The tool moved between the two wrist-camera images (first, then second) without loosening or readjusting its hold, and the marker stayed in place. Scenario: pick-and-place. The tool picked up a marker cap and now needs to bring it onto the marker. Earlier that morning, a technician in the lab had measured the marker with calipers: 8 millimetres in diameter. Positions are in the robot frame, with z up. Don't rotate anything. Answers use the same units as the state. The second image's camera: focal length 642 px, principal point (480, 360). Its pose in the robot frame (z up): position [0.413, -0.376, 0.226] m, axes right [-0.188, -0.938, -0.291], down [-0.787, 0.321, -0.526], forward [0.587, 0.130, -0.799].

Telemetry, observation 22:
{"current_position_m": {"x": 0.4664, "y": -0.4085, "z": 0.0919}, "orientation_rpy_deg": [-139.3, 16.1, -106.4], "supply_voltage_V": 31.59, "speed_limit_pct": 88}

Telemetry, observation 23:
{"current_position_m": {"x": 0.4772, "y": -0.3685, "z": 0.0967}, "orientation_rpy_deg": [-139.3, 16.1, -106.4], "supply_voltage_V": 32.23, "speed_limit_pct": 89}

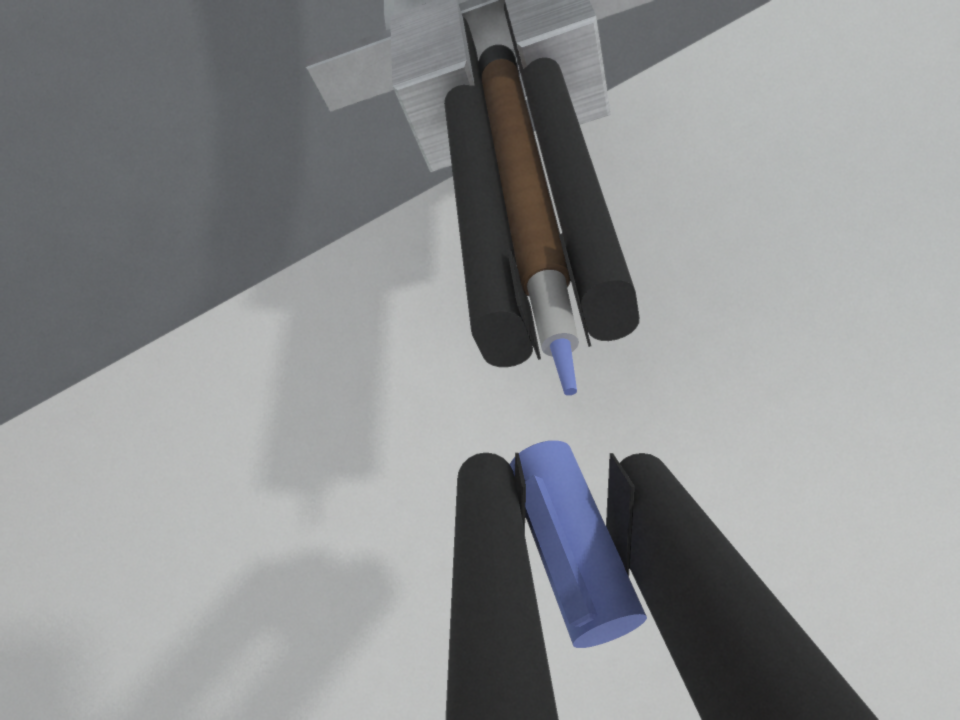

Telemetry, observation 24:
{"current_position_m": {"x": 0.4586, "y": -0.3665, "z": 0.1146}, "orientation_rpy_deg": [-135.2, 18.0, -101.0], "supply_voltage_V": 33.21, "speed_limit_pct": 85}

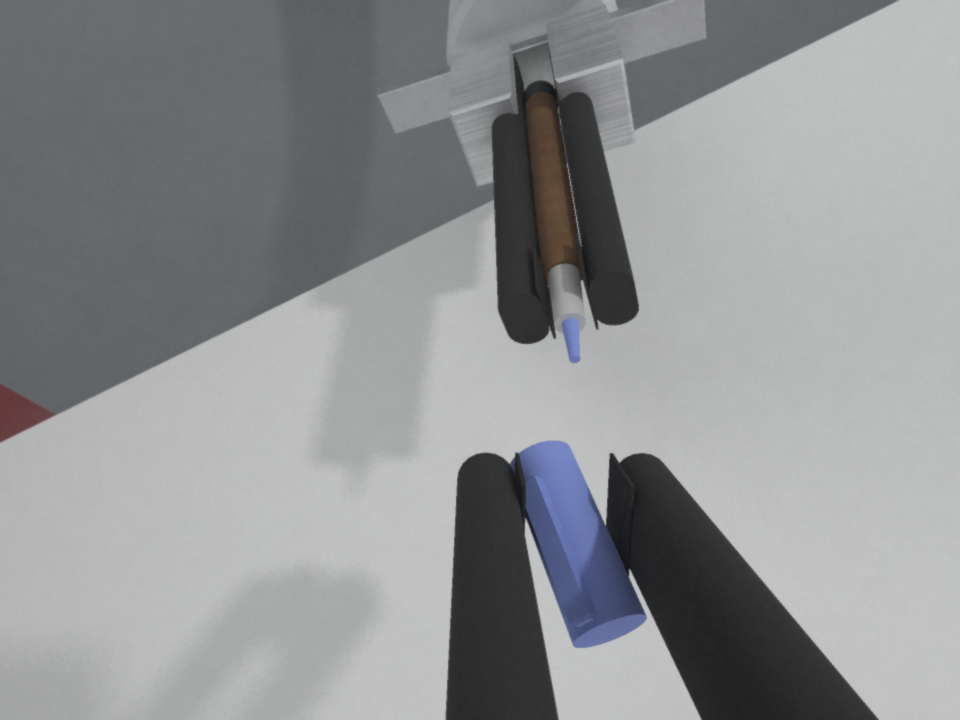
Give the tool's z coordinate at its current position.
0.1146 m

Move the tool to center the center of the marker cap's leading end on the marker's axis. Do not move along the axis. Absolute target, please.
{"x": 0.4565, "y": -0.3745, "z": 0.1073}

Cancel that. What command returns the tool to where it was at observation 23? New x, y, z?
{"x": 0.4772, "y": -0.3685, "z": 0.0967}
